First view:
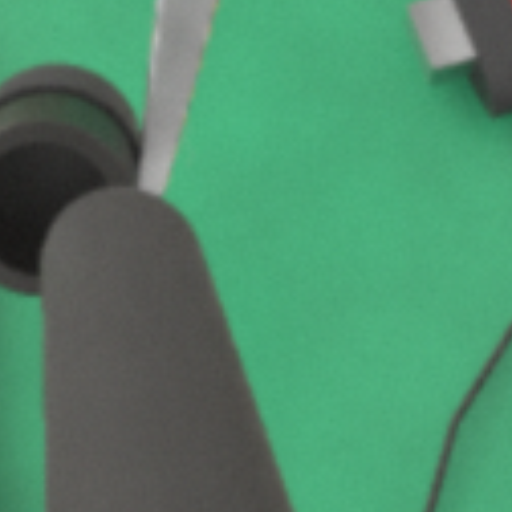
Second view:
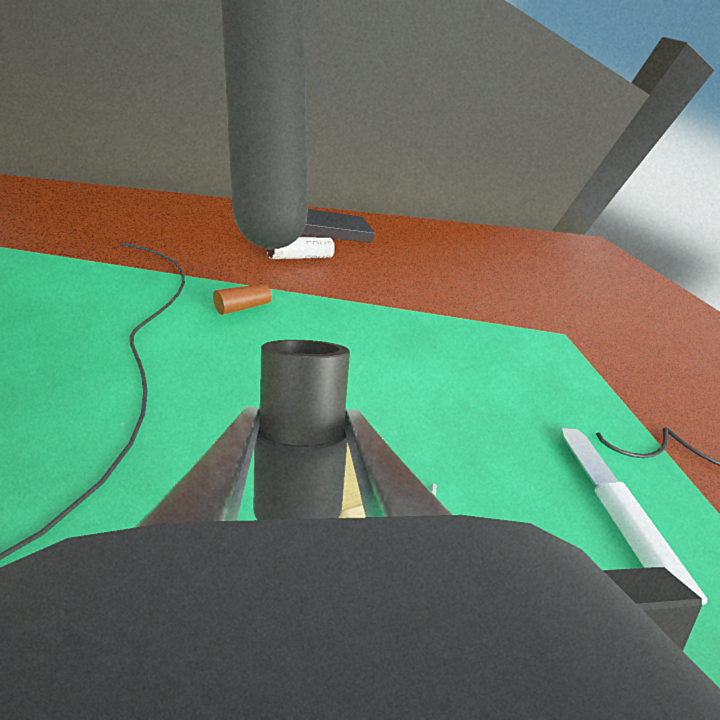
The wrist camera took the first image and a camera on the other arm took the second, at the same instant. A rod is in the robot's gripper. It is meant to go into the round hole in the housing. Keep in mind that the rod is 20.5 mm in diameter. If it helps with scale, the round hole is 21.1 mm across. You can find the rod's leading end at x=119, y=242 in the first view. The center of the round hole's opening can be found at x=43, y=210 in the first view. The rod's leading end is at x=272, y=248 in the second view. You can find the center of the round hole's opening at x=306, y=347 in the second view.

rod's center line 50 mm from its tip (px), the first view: x=146, y=393
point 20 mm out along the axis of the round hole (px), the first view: x=35, y=242
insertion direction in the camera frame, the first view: [-0.19, -0.27, 0.94]
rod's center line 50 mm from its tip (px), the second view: x=265, y=48
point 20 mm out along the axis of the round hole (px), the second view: x=309, y=282
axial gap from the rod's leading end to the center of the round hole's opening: 28.6 mm
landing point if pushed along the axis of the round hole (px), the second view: x=269, y=347
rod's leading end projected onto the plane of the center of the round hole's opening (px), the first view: x=119, y=197
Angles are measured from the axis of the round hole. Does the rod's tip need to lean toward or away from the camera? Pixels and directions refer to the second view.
It needs to lean away from the camera.
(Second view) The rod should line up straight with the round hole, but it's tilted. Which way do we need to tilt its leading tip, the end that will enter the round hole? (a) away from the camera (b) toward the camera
a
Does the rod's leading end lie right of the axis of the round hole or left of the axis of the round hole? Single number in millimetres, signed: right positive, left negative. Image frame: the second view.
-11.2
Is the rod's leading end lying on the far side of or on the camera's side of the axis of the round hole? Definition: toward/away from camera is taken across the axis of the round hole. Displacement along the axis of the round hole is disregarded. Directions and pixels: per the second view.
camera's side
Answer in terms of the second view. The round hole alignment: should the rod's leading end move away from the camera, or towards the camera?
away
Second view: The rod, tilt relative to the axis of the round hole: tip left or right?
right
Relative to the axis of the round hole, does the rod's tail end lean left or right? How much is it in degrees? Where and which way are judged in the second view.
left, 4 degrees
